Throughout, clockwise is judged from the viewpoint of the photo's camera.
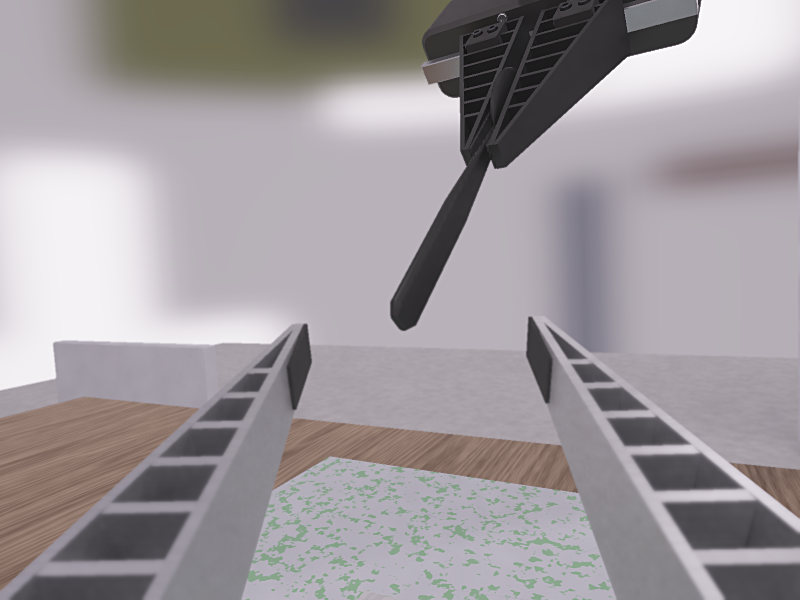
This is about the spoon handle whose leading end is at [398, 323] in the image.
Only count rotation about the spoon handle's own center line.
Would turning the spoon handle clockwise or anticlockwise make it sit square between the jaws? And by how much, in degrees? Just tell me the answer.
5° clockwise
